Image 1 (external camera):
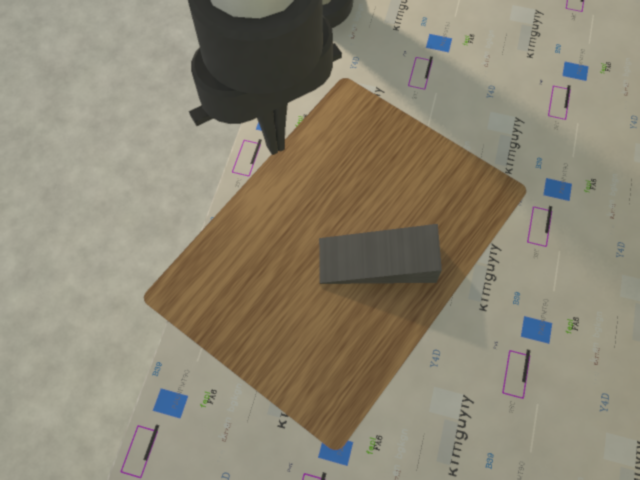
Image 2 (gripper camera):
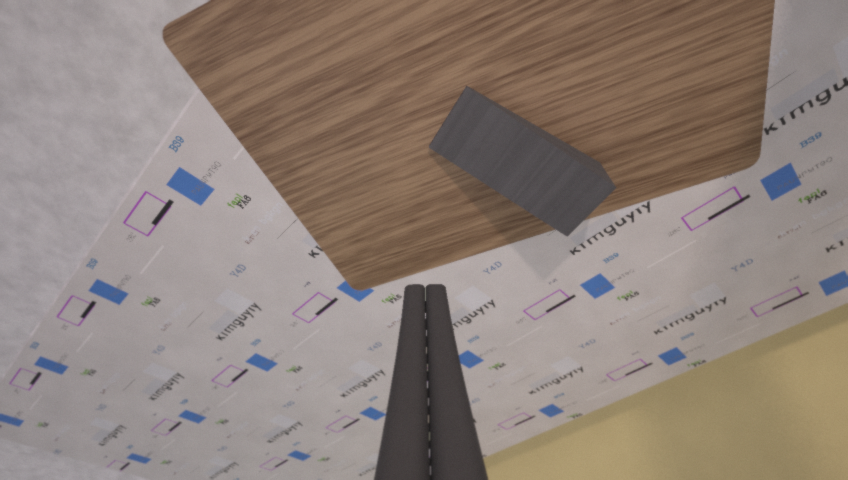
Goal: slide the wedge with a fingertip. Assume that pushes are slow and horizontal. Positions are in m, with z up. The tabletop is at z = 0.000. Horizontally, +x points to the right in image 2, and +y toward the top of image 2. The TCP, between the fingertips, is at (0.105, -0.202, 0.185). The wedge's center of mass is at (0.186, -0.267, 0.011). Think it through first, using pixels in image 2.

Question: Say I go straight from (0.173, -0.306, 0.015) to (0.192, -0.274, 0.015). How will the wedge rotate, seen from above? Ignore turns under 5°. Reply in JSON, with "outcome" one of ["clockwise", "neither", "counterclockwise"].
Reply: Center of mass: (537, 171)
Path: (511, 220) to (544, 183)
Looking along the push, its line passes 0.008 m right of the center of mass.
Pushing on the right turns it counterclockwise.
Answer: {"outcome": "counterclockwise"}
